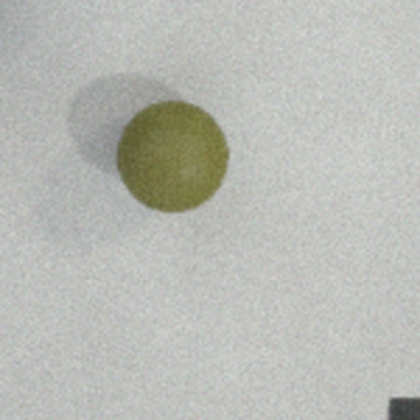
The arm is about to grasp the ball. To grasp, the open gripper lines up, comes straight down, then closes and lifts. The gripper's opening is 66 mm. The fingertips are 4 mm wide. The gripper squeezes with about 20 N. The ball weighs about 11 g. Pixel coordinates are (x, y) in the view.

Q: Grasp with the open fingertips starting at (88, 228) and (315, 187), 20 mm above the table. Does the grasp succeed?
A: No.
